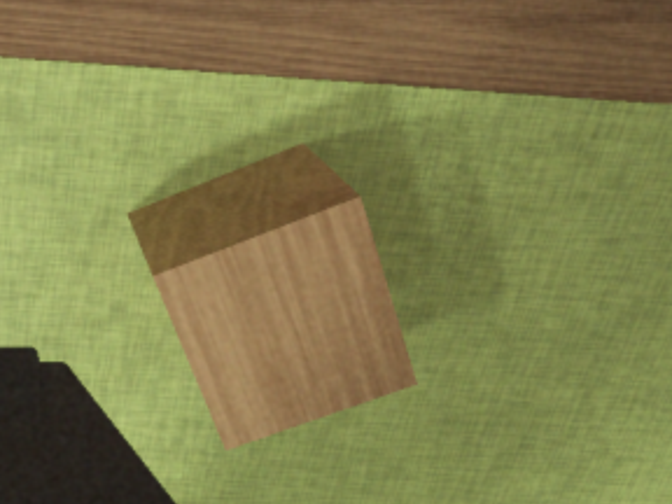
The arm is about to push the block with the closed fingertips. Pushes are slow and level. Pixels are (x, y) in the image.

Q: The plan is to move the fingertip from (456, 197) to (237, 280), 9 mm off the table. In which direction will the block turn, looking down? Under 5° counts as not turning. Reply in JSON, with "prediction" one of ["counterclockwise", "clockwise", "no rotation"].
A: {"prediction": "no rotation"}
